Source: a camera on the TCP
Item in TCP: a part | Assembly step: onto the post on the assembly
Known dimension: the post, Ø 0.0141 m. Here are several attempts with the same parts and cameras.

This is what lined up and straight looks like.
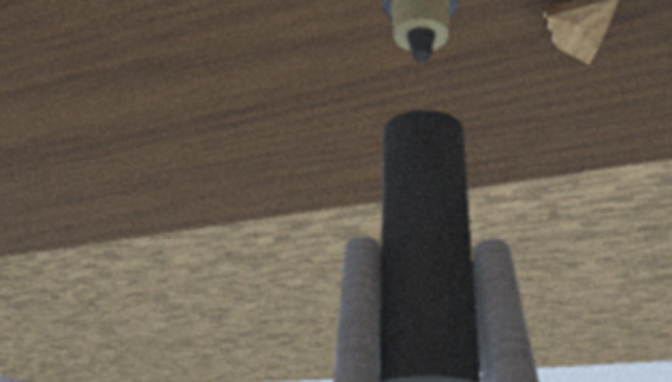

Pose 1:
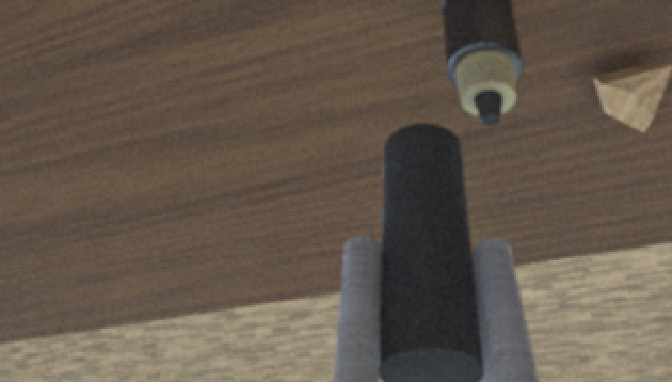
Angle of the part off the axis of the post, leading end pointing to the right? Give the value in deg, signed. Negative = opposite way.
-0.7
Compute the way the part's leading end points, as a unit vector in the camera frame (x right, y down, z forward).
[0.03, -0.64, 0.77]

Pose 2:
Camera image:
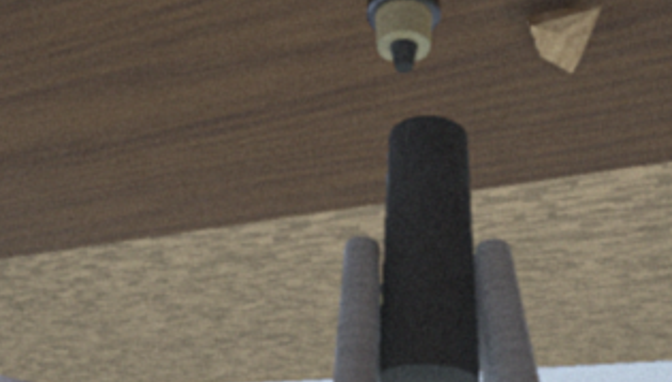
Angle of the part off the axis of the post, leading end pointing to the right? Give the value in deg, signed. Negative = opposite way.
1.5
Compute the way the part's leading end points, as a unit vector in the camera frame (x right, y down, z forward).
[0.06, -0.74, 0.67]

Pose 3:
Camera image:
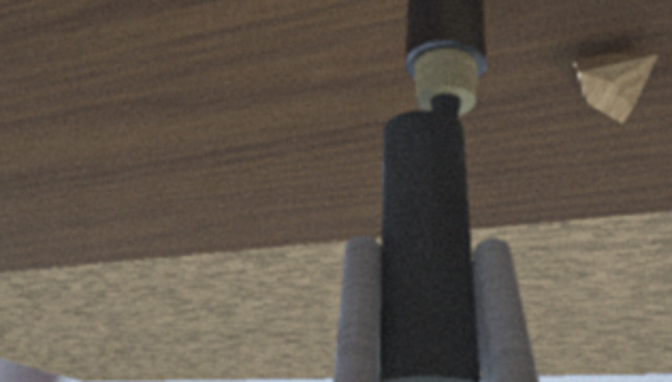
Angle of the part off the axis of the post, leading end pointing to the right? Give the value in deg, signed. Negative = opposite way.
-2.1
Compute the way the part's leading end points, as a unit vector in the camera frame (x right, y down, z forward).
[0.02, -0.81, 0.58]

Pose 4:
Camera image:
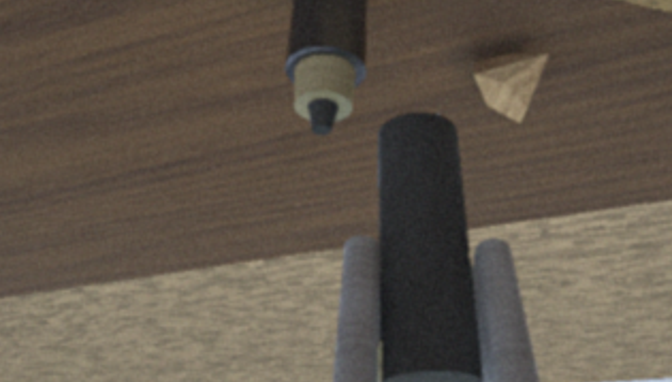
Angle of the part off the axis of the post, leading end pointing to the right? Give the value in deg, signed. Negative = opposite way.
-1.0
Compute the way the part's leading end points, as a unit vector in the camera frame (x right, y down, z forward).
[-0.01, -0.78, 0.63]

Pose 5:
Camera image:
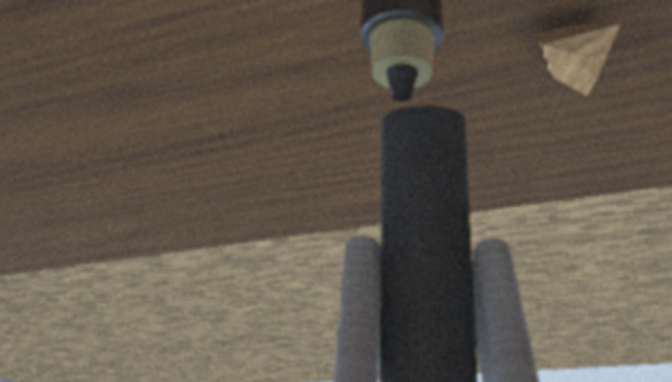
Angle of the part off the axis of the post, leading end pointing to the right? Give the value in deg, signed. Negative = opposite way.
0.0
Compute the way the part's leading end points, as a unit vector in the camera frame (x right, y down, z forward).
[0.01, -0.91, 0.41]

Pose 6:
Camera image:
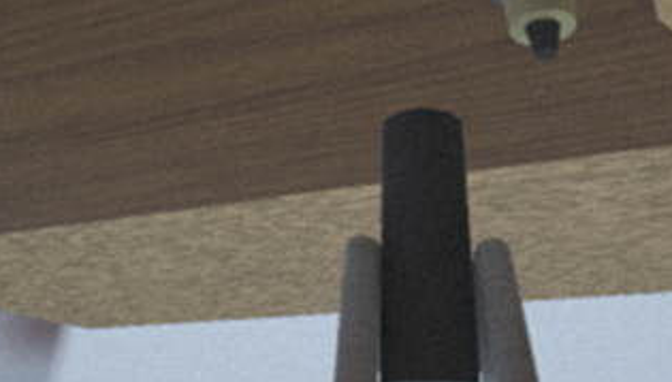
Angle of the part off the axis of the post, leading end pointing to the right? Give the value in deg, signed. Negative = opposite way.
-0.2
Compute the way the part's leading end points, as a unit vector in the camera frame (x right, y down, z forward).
[0.02, -0.84, 0.54]
